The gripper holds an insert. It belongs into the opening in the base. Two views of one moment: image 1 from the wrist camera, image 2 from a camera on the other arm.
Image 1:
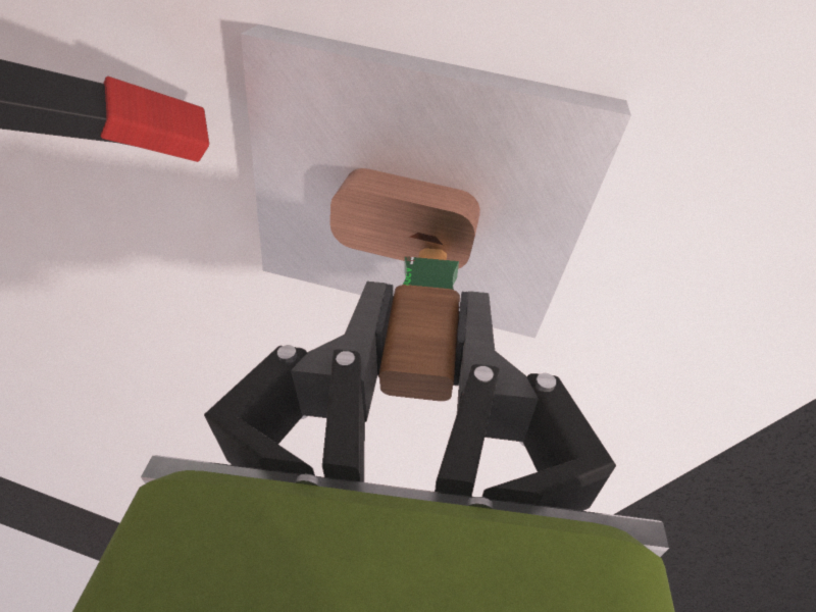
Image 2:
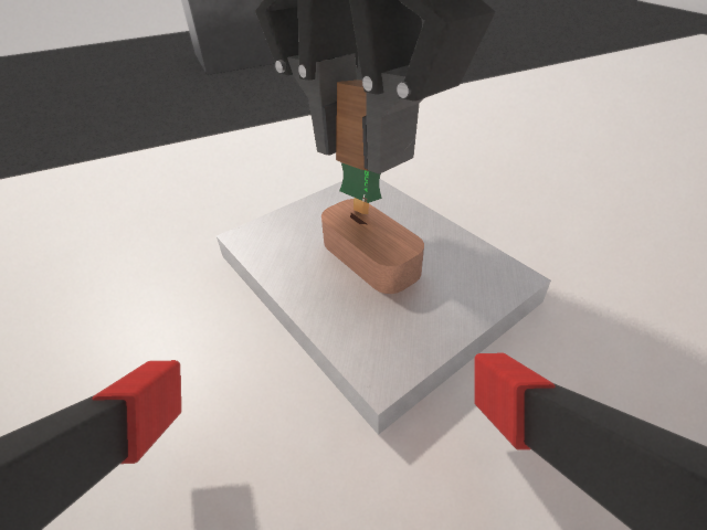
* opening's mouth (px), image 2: (356, 219)
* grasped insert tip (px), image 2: (359, 211)
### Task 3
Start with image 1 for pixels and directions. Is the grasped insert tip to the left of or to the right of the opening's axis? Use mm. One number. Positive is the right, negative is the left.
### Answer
3.6
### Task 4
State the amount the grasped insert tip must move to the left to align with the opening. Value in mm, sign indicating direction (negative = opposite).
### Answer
3.6
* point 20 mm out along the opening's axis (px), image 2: (355, 179)
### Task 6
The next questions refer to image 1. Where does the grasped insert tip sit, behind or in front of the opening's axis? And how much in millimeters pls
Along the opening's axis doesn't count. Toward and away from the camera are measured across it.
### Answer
behind, 3.5 mm
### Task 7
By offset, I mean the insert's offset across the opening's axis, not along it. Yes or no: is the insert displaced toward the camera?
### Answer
No
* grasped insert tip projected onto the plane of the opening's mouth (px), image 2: (359, 212)
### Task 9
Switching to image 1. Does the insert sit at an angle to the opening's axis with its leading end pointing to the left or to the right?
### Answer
left
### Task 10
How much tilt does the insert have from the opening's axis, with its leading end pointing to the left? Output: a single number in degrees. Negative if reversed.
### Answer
8
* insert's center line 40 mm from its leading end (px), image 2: (363, 117)
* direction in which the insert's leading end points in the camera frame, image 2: [-0.04, 0.86, 0.51]
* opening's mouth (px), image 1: (426, 237)
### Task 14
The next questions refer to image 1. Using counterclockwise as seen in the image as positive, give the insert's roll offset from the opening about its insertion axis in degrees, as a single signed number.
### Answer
5
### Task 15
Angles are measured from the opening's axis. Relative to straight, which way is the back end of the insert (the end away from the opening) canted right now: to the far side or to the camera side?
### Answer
Far side
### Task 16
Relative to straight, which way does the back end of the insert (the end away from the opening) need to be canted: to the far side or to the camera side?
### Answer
Camera side
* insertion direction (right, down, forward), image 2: [0.03, 0.74, 0.67]
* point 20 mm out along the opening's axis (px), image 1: (413, 273)
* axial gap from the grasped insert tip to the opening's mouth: 0.7 mm
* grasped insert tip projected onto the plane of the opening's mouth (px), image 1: (433, 249)
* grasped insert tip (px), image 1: (433, 250)
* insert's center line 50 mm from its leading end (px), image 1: (416, 379)
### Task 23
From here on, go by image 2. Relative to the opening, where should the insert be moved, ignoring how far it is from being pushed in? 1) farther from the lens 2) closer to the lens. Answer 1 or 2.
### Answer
2
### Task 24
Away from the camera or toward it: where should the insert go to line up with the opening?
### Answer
Toward it
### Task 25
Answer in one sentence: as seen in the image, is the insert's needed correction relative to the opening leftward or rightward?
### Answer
Its needed correction is leftward.
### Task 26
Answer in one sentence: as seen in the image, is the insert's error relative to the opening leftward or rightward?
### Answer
Its error is rightward.
